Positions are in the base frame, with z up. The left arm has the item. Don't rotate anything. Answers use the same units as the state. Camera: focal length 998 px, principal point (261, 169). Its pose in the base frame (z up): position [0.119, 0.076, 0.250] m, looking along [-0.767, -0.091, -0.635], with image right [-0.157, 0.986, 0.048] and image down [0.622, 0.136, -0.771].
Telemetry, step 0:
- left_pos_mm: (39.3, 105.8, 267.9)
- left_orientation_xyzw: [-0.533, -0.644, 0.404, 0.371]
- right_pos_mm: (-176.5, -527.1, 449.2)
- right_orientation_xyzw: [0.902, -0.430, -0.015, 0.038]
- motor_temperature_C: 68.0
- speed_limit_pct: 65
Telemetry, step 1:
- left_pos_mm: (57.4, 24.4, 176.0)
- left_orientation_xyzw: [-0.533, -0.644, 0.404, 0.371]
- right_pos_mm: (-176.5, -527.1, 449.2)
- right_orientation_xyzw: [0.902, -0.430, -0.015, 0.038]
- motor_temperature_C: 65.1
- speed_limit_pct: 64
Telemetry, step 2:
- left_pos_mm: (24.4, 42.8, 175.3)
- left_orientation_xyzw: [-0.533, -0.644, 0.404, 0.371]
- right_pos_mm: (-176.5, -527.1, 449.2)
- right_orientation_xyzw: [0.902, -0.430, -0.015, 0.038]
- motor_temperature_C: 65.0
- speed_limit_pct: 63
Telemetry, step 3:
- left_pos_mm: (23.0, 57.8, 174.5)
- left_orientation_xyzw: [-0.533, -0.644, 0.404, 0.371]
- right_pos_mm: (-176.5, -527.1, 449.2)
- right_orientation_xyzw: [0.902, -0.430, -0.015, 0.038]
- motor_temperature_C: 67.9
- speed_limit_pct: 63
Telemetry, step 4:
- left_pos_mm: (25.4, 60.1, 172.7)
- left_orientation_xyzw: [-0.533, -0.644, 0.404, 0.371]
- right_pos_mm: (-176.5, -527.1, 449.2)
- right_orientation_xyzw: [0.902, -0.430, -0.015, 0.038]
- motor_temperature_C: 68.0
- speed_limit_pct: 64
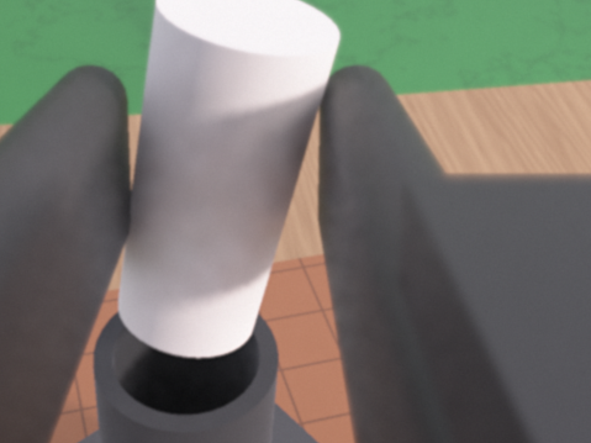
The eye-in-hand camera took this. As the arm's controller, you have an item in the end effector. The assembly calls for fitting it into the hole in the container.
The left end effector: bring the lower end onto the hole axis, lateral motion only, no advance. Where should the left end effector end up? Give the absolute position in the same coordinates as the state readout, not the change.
(25.4, 60.1, 172.7)
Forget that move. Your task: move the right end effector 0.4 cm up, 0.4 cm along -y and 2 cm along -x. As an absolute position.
(-196.5, -531.1, 453.2)
